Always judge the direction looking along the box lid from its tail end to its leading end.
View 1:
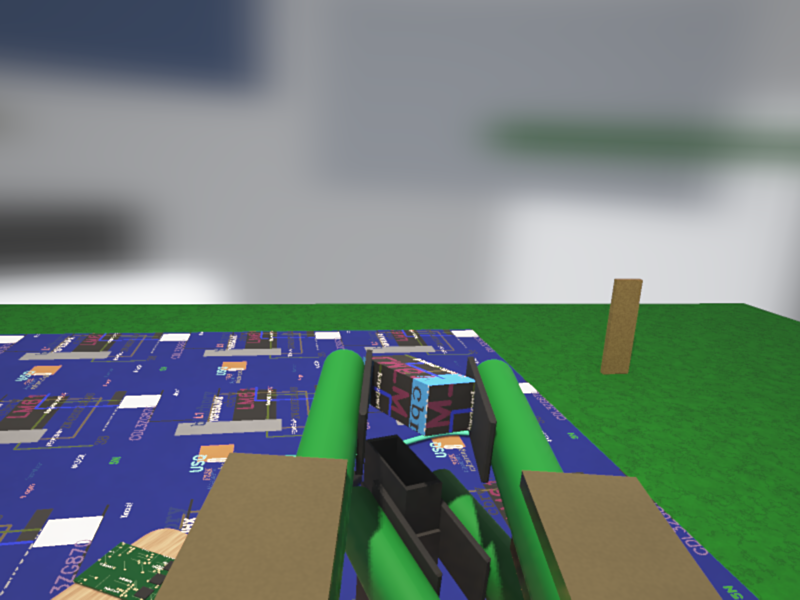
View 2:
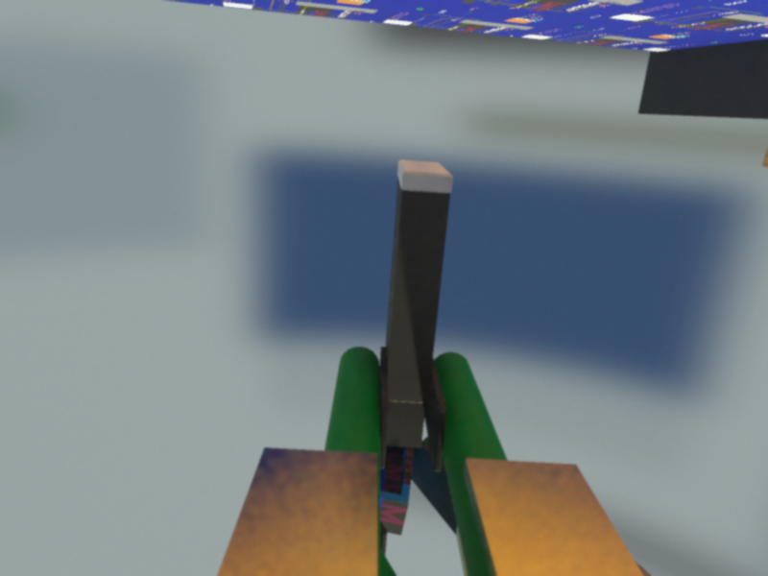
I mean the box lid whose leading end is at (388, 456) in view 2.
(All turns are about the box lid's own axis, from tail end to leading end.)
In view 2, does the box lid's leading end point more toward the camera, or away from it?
toward
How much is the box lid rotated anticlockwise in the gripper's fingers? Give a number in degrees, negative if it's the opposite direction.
31
